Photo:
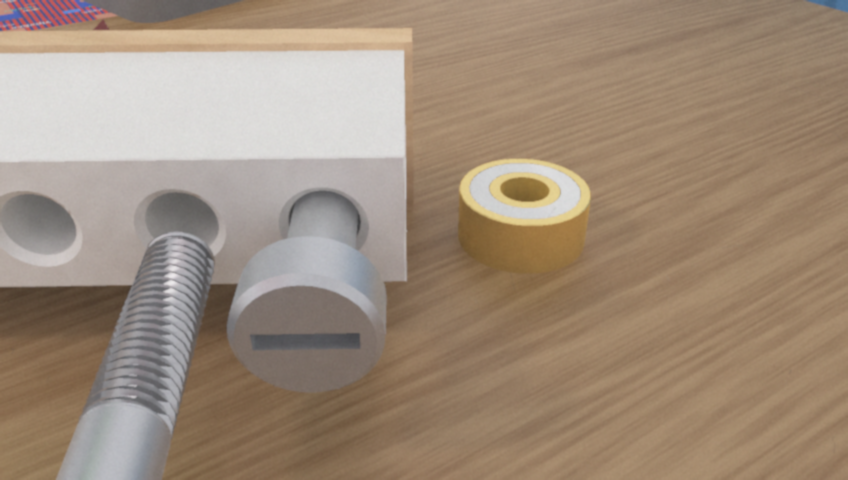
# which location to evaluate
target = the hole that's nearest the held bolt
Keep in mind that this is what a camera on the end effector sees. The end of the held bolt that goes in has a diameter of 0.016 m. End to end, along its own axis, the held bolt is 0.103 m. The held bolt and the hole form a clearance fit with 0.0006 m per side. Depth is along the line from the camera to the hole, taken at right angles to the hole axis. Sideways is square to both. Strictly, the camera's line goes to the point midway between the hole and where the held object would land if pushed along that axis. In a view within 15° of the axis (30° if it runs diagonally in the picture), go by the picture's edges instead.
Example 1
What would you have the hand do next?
Tilt the held bolt's rear end 3° to the left and 2° away from the viewer, pivoting on its tip. Shift the held bolt 0.28 cm to the left and 0.27 cm toward the viewer. Then slide it straight in.
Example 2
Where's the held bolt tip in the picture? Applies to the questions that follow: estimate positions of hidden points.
(180, 258)
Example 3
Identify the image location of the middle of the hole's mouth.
(180, 228)
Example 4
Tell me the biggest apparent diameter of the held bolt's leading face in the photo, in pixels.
66
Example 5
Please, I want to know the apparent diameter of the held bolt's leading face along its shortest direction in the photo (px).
51
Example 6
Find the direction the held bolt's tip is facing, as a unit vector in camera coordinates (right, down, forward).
[-0.08, -0.55, 0.83]
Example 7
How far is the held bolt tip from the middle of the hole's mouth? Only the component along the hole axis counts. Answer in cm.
0.72 cm
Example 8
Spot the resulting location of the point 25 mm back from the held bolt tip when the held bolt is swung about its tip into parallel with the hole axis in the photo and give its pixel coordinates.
(151, 330)
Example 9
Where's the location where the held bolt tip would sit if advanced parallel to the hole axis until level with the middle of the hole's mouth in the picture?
(188, 241)
